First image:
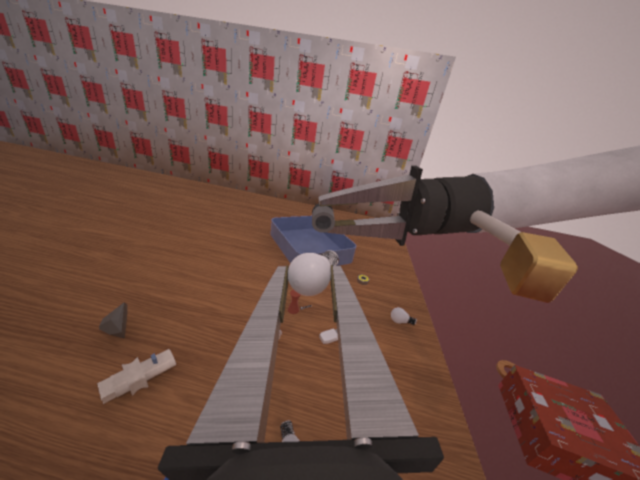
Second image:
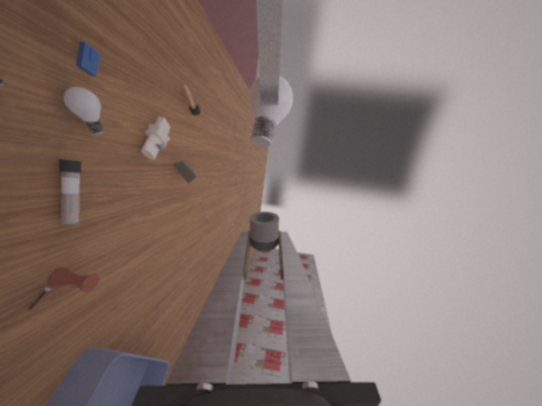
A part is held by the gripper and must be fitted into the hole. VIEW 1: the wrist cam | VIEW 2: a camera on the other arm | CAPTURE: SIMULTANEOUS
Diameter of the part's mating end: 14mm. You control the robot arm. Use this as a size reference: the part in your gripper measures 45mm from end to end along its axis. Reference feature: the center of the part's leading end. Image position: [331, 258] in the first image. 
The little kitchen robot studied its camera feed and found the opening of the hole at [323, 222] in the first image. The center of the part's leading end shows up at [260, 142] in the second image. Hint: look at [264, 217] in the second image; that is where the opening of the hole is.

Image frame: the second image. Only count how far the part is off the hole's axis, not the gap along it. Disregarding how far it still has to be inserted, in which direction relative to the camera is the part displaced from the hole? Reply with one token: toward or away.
toward
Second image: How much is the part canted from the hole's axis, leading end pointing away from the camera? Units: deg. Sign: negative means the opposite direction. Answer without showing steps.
-32
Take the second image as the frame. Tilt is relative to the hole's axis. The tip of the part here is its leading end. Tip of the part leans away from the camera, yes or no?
No
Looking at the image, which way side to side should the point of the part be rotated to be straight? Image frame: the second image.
Right
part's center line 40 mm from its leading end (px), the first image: [301, 279]
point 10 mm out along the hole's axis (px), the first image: [323, 227]
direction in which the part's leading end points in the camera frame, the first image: [0.49, -0.28, 0.82]
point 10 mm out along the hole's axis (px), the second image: [264, 205]
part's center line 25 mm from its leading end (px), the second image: [269, 107]
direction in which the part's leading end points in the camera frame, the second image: [-0.20, 0.96, -0.18]
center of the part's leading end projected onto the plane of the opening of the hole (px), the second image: [261, 220]
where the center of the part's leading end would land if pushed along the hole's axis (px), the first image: [327, 224]
